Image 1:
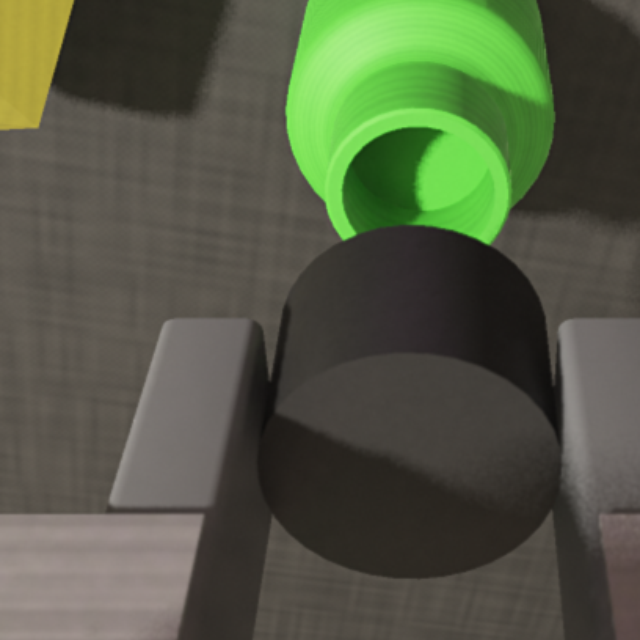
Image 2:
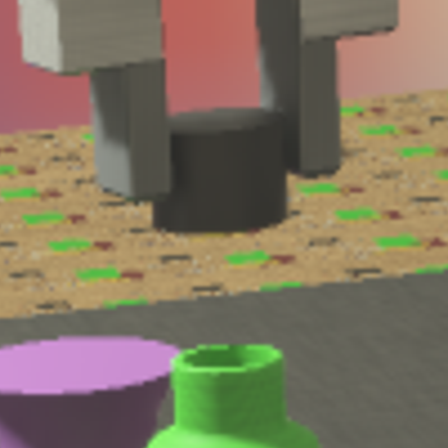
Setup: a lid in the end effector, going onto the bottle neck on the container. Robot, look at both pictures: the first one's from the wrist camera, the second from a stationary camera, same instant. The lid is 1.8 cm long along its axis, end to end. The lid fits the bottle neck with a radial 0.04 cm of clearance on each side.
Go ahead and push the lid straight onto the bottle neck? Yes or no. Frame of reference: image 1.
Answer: Yes. It's lined up and straight, so guide it straight on.

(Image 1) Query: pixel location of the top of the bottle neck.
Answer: [418, 197]

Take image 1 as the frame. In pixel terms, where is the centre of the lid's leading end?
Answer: [413, 338]

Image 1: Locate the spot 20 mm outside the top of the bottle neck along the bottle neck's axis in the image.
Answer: [414, 309]

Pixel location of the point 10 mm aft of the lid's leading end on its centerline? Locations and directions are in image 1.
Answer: [411, 411]

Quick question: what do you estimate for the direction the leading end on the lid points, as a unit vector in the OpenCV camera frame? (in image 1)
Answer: [0.00, -0.65, 0.76]

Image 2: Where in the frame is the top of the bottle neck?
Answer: [227, 356]

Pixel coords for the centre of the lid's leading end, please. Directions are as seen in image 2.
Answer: [220, 221]

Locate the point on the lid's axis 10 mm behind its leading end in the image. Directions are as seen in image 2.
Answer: [217, 164]

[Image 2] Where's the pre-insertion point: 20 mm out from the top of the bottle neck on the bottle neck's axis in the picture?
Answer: [221, 244]

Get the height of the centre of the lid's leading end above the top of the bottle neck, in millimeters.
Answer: 24.0

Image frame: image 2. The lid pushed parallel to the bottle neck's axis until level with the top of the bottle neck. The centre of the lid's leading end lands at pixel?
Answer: [228, 357]

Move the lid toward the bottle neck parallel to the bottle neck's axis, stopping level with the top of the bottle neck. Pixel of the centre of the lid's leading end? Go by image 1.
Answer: [418, 199]

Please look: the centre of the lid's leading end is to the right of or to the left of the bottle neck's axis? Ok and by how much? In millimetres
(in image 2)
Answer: 0.1 mm right
